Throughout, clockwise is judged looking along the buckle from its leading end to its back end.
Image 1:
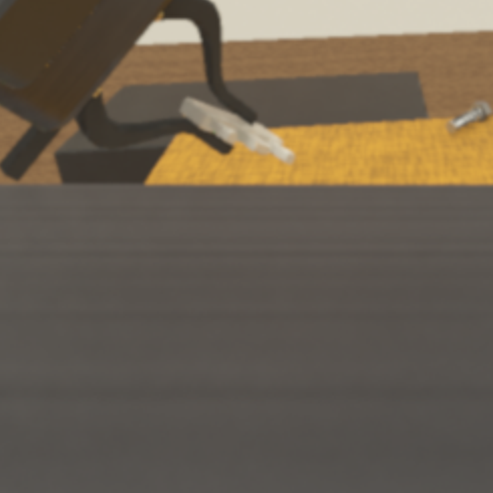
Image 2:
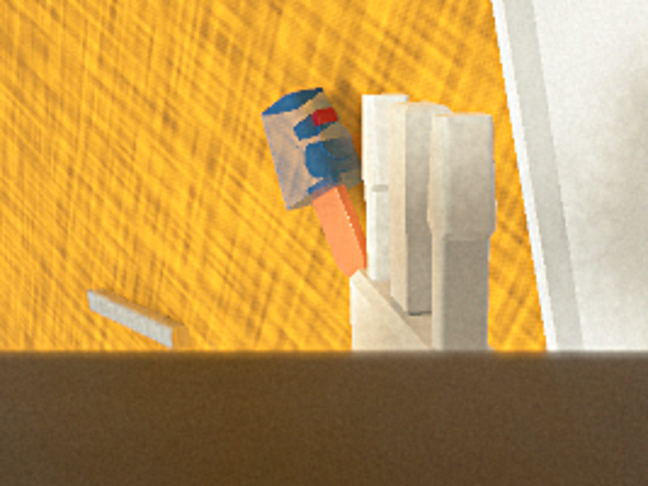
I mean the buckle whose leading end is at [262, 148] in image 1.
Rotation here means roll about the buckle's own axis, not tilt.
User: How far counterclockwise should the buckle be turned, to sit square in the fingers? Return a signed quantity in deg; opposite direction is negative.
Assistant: -15.0
